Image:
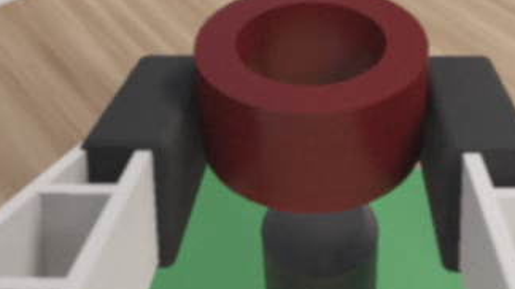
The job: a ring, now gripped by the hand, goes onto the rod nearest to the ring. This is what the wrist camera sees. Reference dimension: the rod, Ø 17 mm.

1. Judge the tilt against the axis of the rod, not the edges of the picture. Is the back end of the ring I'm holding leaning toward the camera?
No.
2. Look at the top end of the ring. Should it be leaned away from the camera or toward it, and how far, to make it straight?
Toward the camera, 5 degrees
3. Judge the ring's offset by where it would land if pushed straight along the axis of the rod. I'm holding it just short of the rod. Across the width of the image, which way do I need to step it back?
To the right.
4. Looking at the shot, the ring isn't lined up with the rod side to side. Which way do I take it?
Right
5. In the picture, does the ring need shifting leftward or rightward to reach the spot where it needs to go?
It needs shifting rightward.
